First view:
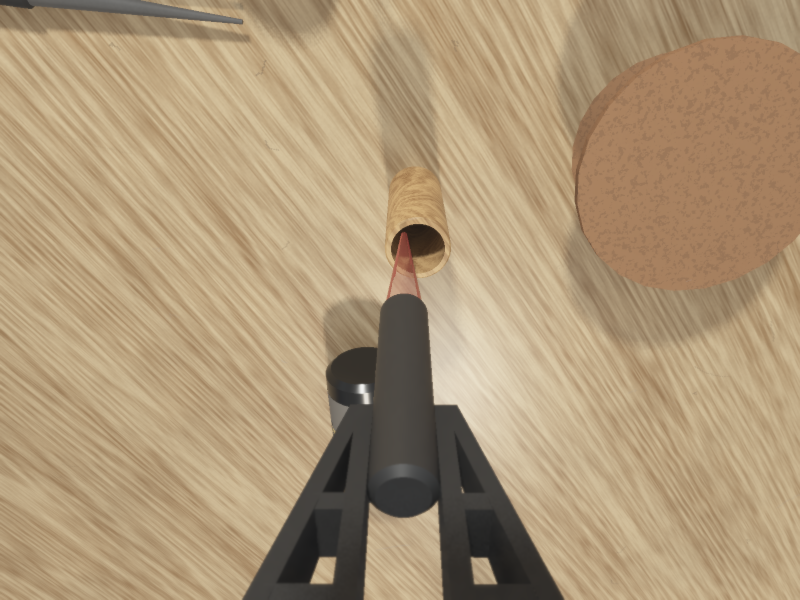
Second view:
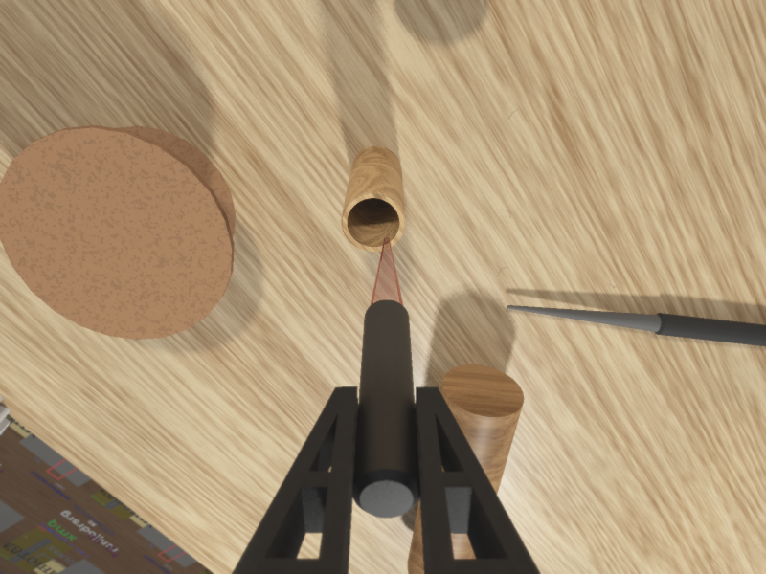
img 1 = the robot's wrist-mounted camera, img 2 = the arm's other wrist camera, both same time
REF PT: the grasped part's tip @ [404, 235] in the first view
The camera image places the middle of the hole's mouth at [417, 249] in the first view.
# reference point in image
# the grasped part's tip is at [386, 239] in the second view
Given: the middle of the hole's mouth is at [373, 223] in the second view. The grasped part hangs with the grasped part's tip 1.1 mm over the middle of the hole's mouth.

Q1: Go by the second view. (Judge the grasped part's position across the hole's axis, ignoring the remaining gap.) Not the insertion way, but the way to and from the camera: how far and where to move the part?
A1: 4.0 mm closer to the camera
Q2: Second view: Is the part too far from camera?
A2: Yes
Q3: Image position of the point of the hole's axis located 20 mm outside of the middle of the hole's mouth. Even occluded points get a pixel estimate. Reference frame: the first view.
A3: [419, 286]
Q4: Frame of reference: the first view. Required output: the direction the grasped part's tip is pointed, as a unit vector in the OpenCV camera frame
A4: [0.00, -0.47, 0.88]
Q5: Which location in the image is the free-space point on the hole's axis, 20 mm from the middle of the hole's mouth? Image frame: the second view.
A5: [371, 257]
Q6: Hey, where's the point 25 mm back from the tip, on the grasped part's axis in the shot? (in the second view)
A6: [386, 286]
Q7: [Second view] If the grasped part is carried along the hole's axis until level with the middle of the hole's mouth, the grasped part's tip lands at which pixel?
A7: [386, 238]
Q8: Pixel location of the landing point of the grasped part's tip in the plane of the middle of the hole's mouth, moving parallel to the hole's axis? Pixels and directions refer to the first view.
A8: [404, 233]
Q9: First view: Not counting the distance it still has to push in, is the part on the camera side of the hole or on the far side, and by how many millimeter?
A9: On the camera side, 4.2 mm.
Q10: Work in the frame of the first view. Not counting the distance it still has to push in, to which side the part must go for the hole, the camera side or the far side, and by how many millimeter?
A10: To the far side, 4.2 mm.
